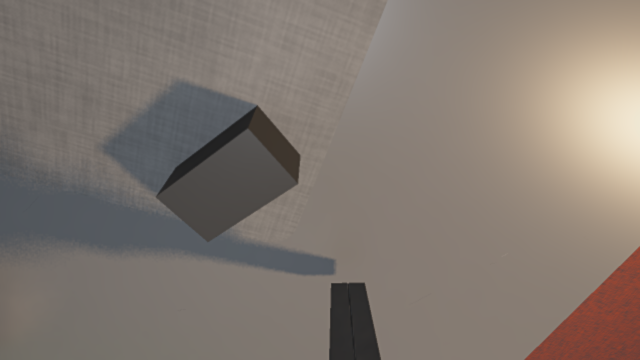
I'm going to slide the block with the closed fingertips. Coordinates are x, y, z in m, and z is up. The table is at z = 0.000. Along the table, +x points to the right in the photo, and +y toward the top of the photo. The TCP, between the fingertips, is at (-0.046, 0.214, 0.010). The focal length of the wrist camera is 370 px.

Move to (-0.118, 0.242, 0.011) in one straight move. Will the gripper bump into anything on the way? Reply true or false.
false
